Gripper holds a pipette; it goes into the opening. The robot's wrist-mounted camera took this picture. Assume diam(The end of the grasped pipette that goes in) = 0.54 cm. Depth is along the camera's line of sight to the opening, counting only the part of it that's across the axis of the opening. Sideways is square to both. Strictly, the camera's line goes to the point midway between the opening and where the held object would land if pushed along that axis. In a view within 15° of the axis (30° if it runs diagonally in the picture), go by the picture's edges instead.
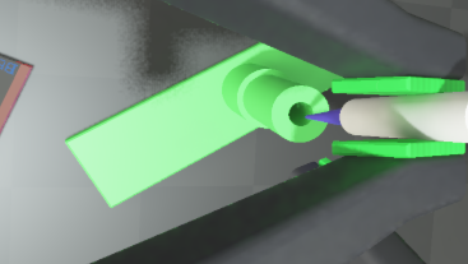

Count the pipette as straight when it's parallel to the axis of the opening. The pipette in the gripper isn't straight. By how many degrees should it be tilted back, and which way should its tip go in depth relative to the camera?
3°, tip toward the camera
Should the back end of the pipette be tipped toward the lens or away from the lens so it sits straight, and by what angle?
Away from the lens, 3°
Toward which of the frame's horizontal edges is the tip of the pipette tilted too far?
Toward the bottom edge
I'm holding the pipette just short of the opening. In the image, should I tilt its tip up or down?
Up
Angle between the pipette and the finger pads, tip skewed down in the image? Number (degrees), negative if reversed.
0
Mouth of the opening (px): (300, 114)
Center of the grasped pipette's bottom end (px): (307, 117)
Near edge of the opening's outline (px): (289, 108)
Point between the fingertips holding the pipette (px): (427, 117)
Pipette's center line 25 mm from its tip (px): (331, 117)
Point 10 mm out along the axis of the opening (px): (309, 118)
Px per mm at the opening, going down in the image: 3.3
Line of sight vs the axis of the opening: 15°
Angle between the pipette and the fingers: 60°
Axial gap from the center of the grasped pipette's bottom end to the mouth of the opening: 7 mm
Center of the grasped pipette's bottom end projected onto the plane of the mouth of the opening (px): (301, 114)
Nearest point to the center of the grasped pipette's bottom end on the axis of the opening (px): (307, 117)
